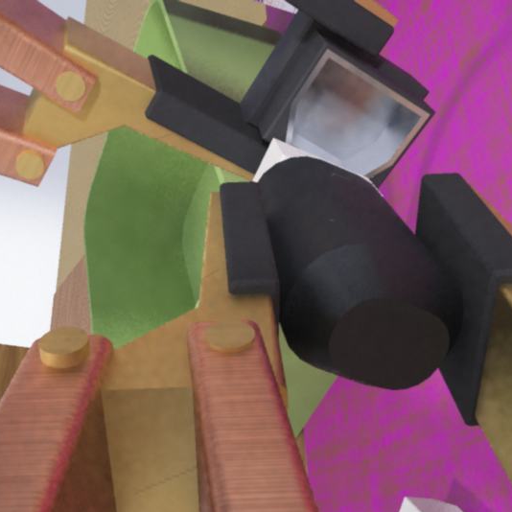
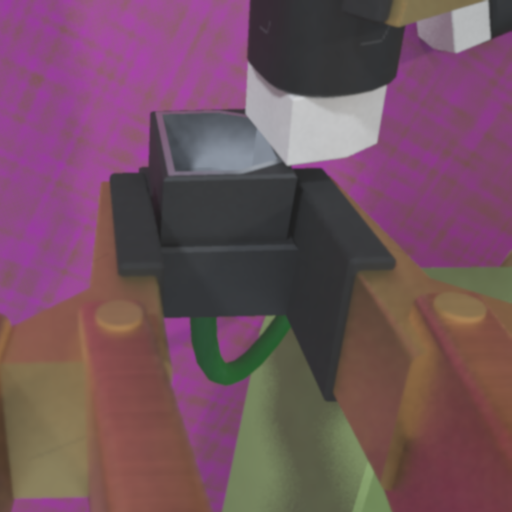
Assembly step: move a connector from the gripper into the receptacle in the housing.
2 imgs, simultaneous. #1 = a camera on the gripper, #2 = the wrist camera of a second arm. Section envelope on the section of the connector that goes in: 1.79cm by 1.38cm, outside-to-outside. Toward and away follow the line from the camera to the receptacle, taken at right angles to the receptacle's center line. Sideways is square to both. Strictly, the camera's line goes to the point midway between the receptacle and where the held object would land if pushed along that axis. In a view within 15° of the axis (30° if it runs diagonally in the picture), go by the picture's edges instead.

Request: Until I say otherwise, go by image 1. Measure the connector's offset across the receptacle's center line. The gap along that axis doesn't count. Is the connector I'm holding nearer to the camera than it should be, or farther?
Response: It's farther than it should be.
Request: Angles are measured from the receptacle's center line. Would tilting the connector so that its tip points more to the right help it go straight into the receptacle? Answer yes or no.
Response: yes
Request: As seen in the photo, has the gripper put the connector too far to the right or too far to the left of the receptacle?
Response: It has put it too far to the left.
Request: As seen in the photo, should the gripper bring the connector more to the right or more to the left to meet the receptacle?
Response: It should bring it more to the right.
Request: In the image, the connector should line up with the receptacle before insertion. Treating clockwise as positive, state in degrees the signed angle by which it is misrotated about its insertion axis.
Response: -7°
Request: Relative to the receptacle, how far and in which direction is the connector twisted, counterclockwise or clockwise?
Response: It's twisted 7° counterclockwise.
